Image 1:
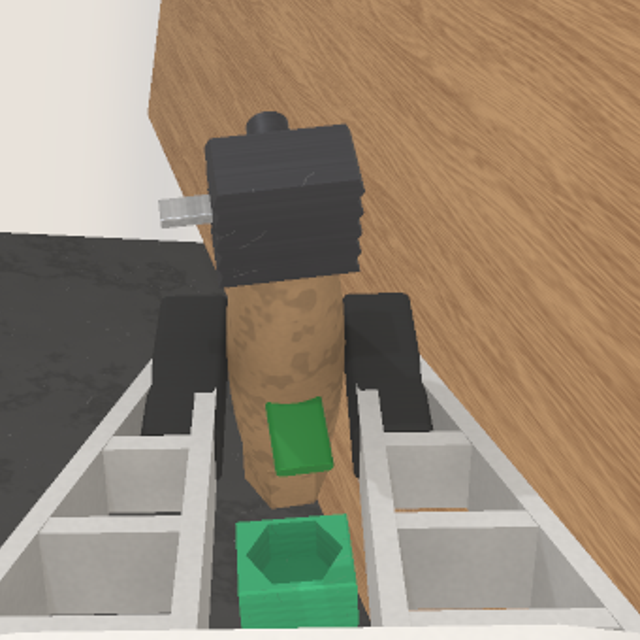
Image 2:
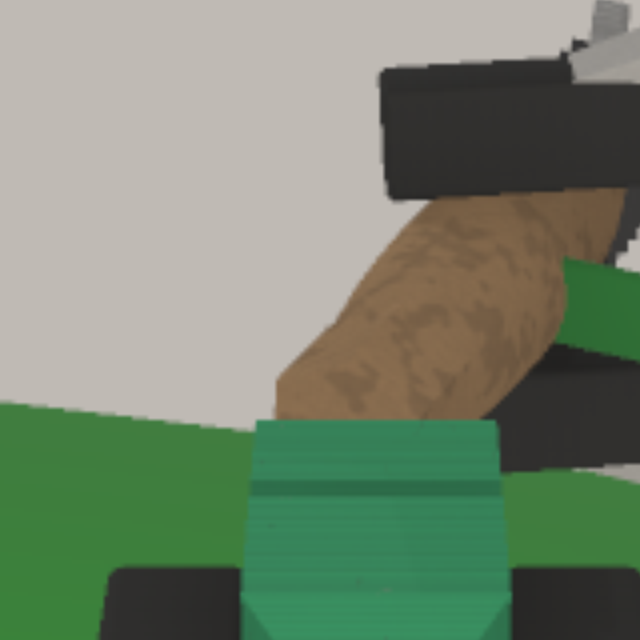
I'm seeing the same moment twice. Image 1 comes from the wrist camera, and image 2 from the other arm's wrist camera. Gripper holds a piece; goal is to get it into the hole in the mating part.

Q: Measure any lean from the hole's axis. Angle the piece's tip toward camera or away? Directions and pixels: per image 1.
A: toward
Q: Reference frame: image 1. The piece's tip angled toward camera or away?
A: away
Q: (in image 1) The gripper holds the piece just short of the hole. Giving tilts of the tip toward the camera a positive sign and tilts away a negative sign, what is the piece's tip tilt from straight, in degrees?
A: -20.6°
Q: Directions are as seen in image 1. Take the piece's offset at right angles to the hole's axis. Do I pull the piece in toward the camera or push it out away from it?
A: Pull it in toward the camera, 2.3 mm.
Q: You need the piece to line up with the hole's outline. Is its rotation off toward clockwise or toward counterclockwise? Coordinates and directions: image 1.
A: It's off toward counterclockwise.
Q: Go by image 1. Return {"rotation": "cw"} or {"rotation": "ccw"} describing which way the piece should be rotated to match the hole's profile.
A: {"rotation": "cw"}
